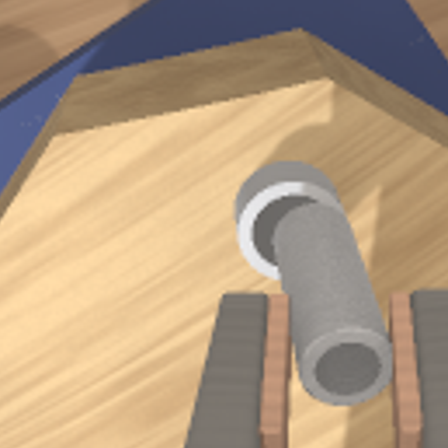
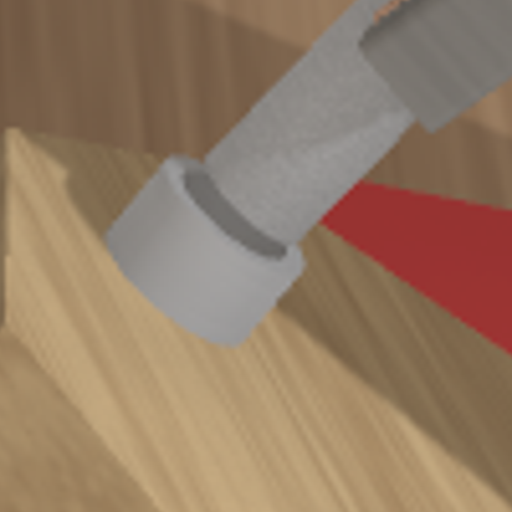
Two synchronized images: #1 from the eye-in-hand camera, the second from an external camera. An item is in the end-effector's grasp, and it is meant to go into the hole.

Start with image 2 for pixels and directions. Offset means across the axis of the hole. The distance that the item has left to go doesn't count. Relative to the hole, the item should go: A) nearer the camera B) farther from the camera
A

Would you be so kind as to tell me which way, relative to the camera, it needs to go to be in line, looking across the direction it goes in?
Toward the camera

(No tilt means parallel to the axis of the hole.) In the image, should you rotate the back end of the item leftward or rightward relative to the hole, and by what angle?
Leftward, 4°
